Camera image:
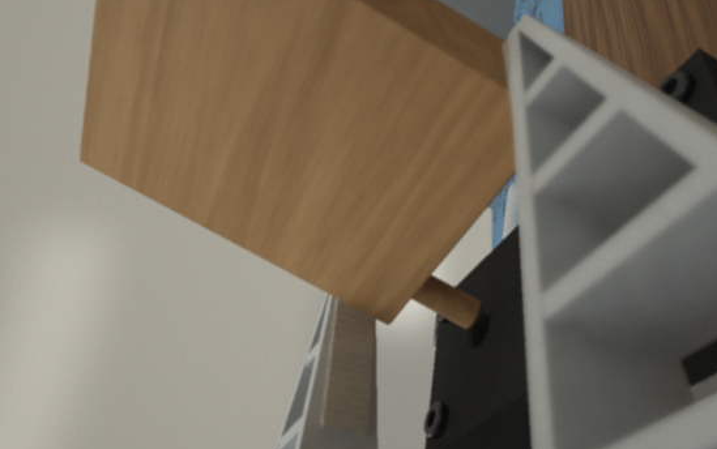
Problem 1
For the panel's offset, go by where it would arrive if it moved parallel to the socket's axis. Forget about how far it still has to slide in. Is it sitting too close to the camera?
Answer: Yes

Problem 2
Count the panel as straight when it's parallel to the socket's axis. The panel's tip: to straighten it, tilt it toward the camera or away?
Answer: Away, by 9.1°.

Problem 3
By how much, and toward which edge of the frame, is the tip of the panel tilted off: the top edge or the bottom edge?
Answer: 4.7° toward the bottom edge

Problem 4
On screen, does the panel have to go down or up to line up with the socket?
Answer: Down
